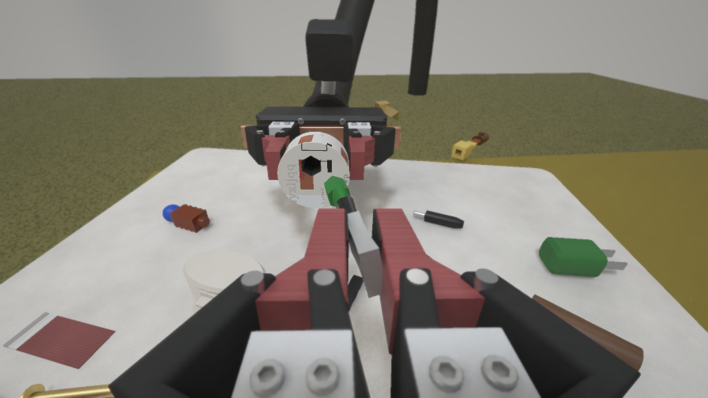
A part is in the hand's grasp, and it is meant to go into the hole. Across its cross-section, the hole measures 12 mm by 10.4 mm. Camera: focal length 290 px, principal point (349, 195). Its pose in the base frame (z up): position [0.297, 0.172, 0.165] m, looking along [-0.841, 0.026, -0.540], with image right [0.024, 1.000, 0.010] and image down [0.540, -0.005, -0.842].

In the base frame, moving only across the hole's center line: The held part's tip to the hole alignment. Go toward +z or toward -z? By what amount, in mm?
0.0 mm
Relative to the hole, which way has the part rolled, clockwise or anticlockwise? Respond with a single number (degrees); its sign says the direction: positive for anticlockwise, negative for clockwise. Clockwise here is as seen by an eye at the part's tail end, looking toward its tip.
12
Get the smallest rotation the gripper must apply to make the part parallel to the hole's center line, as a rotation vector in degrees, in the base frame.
[1, 5, -10]
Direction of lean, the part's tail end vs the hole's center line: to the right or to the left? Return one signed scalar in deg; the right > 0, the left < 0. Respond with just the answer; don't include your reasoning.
9
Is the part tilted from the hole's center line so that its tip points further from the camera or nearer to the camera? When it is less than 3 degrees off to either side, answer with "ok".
further
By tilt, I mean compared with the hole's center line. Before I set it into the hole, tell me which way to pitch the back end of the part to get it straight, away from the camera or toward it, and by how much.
Away from the camera by 7°
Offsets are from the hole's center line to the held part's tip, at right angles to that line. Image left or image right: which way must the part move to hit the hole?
Image left
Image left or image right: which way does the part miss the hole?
Image right
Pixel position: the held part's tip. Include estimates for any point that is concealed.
(334, 185)
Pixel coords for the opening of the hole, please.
(311, 166)
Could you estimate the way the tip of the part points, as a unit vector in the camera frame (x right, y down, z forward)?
[-0.19, -0.36, 0.91]
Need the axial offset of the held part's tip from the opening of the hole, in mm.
26.1 mm
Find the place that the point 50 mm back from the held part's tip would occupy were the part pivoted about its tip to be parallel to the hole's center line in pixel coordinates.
(331, 248)
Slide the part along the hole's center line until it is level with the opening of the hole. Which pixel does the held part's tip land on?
(335, 166)
